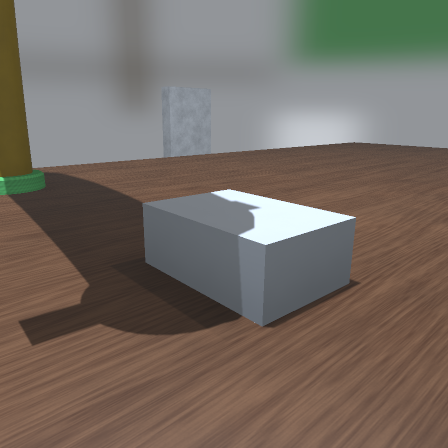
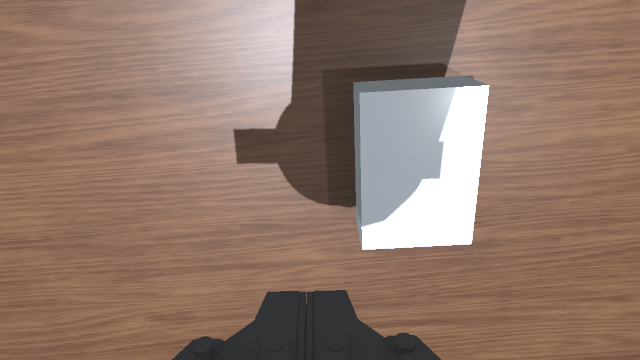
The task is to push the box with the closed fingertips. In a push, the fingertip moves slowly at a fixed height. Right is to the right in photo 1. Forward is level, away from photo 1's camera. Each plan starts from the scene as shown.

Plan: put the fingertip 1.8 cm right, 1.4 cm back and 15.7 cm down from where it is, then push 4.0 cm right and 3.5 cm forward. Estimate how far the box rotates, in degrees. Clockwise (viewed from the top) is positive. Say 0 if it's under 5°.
0

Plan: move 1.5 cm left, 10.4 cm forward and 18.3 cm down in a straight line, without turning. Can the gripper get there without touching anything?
Yes
